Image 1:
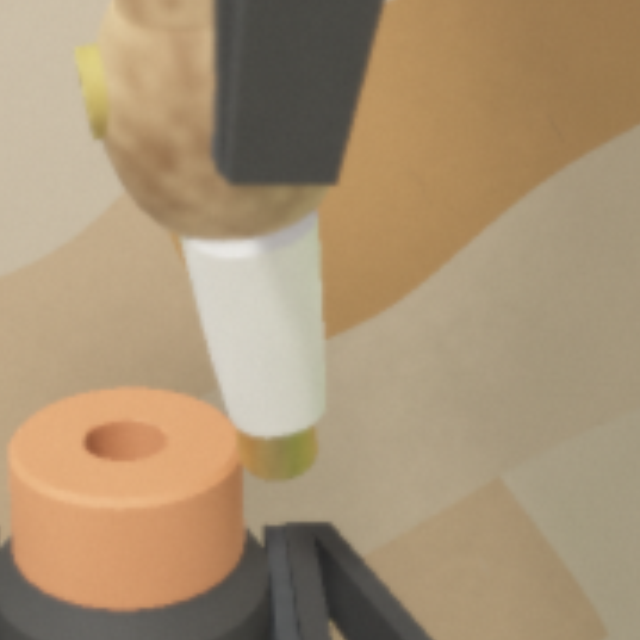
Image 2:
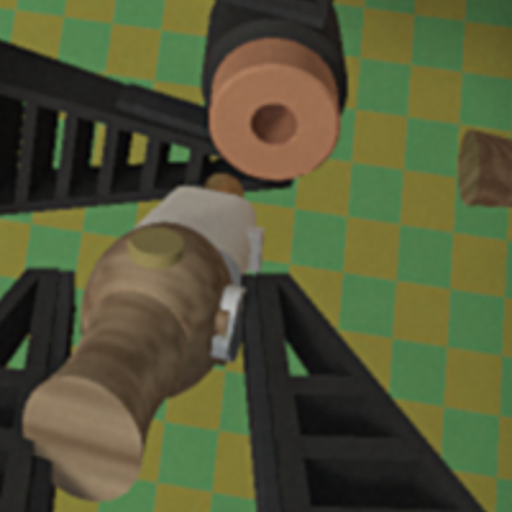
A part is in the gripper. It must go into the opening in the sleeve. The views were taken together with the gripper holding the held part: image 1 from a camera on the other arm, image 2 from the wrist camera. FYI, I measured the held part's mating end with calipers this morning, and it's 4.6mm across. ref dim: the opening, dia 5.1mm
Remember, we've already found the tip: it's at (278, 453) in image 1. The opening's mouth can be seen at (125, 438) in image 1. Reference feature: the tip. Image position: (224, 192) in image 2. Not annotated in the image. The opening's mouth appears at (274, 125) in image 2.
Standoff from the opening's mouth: 1.0 mm
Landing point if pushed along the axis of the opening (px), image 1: (279, 469)
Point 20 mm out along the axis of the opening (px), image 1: (115, 120)
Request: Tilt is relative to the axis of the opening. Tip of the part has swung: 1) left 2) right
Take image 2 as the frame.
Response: 2
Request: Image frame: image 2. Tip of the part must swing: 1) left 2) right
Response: 1
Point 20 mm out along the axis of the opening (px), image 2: (275, 245)
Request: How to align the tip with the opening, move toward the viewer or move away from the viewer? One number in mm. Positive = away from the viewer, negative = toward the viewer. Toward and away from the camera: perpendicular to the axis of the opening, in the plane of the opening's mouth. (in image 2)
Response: -8.3
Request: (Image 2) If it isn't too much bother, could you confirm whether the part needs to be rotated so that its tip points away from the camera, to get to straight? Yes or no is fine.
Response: No
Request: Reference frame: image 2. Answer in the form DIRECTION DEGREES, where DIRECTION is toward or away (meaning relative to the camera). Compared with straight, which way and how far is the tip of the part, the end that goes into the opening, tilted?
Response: away 10
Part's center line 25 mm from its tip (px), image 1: (217, 71)
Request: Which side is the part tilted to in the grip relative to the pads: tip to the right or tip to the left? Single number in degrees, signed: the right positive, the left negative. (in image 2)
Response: 18
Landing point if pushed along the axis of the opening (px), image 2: (224, 187)
